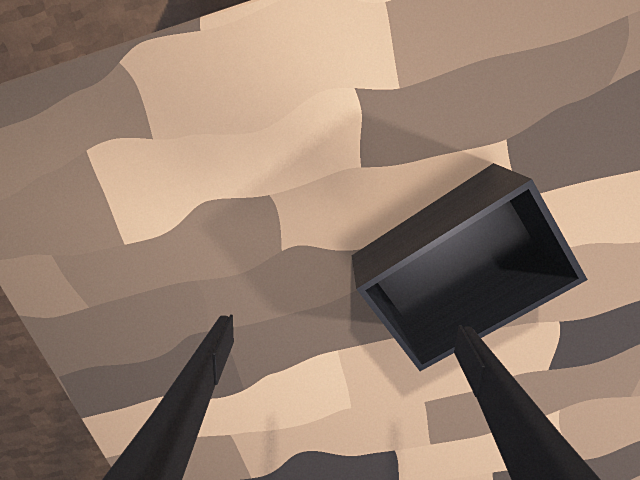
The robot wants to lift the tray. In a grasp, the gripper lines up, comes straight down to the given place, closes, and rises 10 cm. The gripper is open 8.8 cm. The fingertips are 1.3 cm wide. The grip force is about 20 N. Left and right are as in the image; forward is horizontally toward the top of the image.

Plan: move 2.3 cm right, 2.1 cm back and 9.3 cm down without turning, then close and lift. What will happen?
It's held firmly, and lifts cleanly.

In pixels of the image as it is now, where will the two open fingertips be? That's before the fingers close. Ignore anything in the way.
(305, 276) and (444, 282)
